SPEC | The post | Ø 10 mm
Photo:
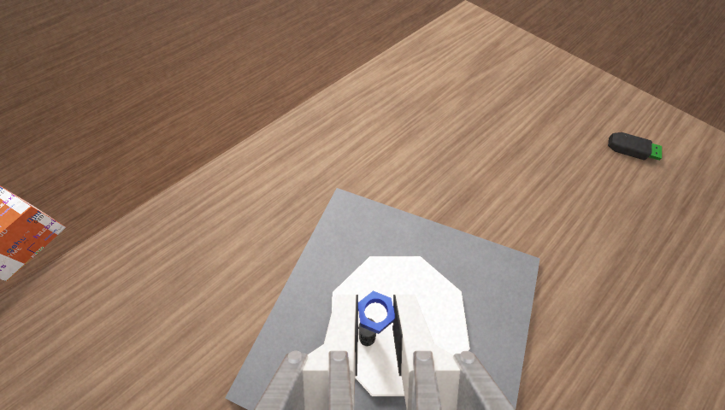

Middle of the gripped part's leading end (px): [375, 314]
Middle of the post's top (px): [367, 327]
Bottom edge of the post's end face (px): [367, 337]
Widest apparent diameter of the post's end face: 19 px
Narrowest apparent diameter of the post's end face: 19 px
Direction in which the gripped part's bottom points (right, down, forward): [0.00, 0.50, 0.87]
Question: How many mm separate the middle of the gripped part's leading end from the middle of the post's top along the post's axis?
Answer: Hard to tell when looking along the axis: about 4 to 23 mm. A look from the side would help.
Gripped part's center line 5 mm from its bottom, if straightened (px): [375, 311]
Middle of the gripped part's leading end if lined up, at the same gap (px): [368, 321]
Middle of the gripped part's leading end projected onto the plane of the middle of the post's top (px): [374, 320]
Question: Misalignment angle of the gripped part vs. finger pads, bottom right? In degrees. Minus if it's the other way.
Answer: 0
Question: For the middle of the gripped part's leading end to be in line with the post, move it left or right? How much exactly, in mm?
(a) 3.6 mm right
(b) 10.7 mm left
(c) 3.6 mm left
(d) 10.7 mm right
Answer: c
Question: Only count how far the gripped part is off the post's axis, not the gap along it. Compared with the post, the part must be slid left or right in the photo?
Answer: Left
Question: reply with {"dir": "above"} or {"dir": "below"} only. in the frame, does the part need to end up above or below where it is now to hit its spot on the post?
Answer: {"dir": "below"}
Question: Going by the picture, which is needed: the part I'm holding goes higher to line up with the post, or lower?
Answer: lower
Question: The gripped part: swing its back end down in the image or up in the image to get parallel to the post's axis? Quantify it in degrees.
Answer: 0°
